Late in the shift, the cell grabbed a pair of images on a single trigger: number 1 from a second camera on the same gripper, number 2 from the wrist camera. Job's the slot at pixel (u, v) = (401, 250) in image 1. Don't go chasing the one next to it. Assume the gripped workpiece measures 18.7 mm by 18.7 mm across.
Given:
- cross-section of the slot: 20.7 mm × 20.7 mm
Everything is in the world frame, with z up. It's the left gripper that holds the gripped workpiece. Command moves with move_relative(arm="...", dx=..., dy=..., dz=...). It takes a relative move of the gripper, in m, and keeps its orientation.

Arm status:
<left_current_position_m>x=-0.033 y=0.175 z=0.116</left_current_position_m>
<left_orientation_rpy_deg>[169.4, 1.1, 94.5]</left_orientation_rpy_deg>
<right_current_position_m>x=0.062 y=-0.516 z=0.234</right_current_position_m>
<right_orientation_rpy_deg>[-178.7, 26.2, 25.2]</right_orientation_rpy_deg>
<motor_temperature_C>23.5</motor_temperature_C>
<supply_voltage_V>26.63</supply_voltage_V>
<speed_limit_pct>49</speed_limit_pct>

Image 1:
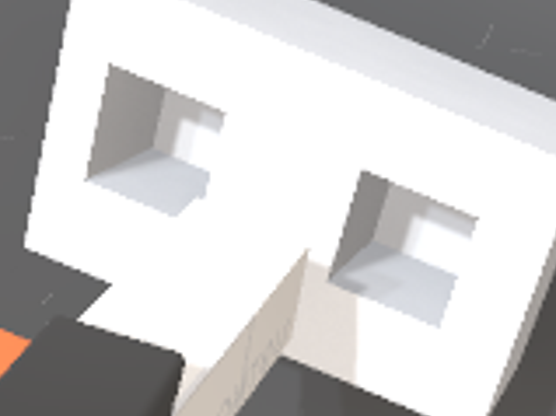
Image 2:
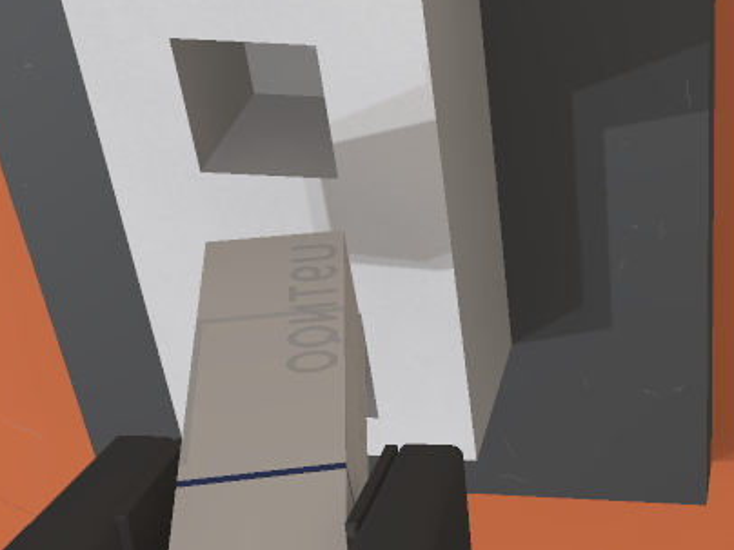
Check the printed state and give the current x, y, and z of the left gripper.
x=-0.033 y=0.175 z=0.116
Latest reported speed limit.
49%
